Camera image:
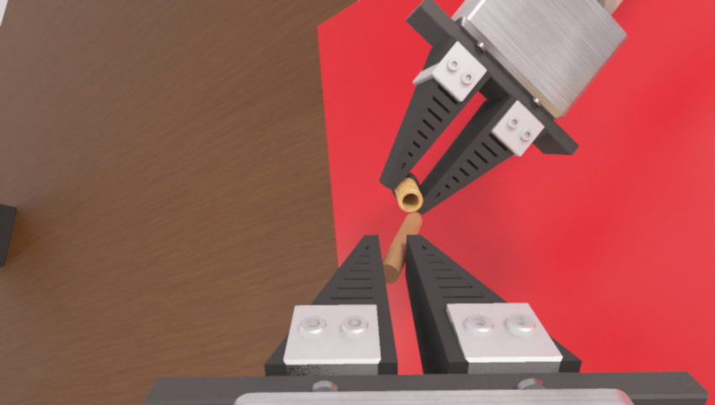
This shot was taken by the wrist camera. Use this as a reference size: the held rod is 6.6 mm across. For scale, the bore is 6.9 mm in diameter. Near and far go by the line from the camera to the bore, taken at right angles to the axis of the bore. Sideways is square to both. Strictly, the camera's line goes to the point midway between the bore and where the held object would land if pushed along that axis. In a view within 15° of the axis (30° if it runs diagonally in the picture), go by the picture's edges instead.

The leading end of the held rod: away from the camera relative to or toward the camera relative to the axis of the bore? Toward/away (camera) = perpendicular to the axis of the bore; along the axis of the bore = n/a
away

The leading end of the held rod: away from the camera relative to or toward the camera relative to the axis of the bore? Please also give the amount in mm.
3.4 mm away

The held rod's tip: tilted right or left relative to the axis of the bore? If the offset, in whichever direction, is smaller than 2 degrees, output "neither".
right

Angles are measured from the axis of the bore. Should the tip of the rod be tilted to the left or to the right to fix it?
The tip should be tilted to the left.

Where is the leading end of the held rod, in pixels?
[415, 217]

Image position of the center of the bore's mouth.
[410, 201]

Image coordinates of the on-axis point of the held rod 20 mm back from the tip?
[405, 238]

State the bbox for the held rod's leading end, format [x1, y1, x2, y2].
[410, 212, 420, 222]

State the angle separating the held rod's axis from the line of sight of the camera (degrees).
24.5

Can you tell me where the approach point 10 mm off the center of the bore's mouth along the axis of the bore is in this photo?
[413, 209]

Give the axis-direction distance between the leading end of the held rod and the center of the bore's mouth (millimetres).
9.8

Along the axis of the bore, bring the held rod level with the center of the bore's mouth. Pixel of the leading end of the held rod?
[412, 208]

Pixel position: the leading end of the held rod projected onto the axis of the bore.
[413, 209]

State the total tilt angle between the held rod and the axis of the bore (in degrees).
18.1
